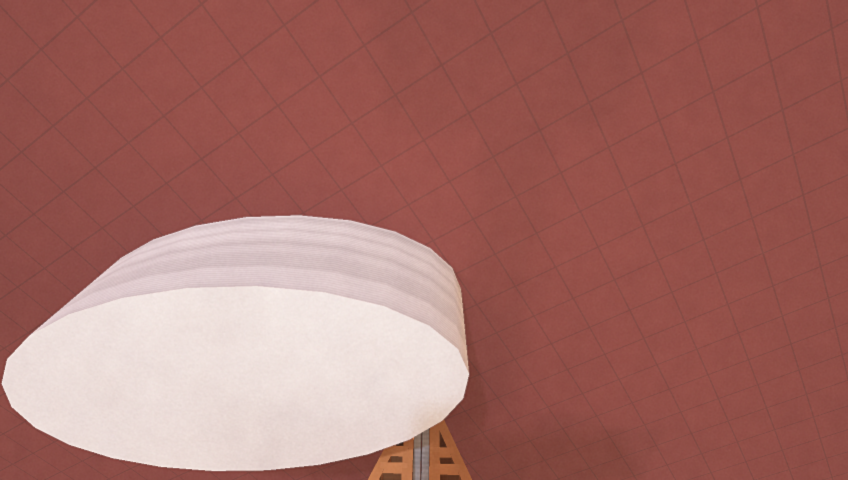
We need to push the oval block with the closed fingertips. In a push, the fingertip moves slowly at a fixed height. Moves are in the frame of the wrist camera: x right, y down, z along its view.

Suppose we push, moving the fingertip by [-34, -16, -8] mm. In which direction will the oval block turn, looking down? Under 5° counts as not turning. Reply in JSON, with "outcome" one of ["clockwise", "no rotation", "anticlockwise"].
{"outcome": "clockwise"}
